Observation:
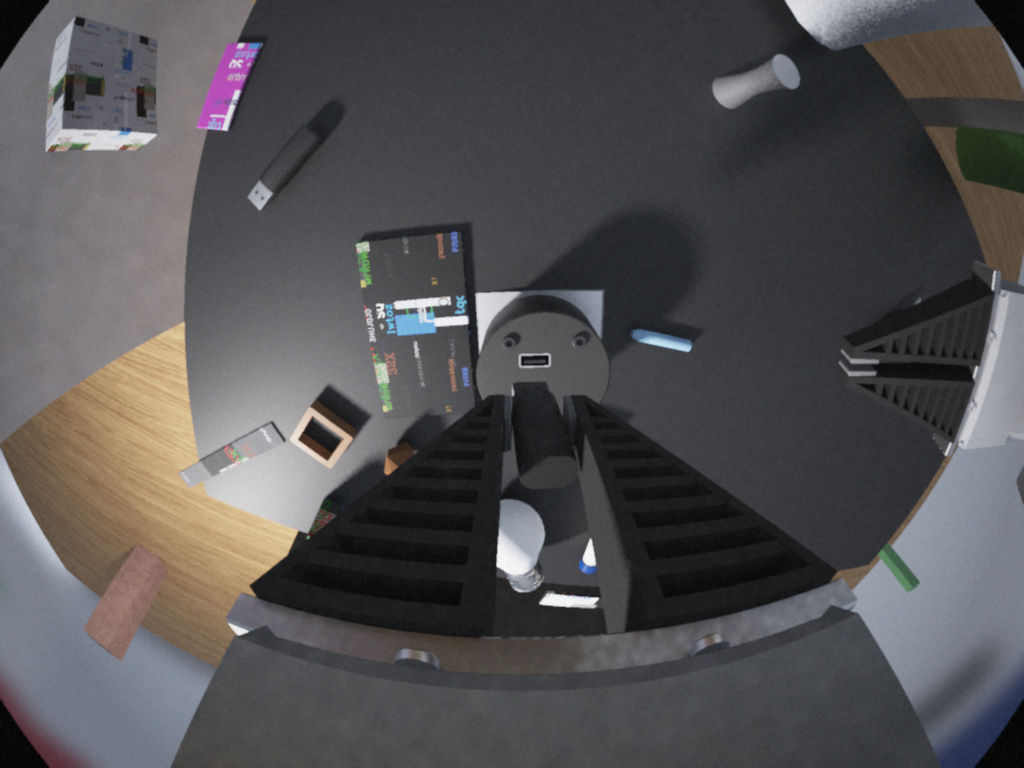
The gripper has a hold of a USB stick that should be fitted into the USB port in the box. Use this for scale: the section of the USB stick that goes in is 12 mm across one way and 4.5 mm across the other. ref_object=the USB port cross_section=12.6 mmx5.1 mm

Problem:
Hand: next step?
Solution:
Swing the USB stick's rear end 4° to the left, pivoting on its tip. Move the USB stick 3 mm to the right and 4 mm away from the viewer. Then guide it straight in.

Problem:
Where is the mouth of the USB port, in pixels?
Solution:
[534, 360]

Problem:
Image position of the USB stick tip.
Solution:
[529, 387]

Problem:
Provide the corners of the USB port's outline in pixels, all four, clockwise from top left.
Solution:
[520, 355], [549, 354], [549, 365], [520, 366]

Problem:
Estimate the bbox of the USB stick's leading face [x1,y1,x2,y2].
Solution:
[512, 381, 546, 393]

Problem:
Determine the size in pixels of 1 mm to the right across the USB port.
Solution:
2.3

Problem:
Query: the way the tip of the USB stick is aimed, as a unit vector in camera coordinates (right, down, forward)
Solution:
[-0.06, -0.43, 0.90]

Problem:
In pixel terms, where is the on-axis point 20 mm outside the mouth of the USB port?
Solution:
[537, 379]

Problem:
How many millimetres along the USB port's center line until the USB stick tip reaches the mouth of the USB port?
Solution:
33 mm

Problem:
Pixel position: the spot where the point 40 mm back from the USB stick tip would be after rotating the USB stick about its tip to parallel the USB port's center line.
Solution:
[533, 455]

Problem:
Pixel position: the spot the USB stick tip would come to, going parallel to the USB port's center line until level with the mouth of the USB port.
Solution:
[527, 353]
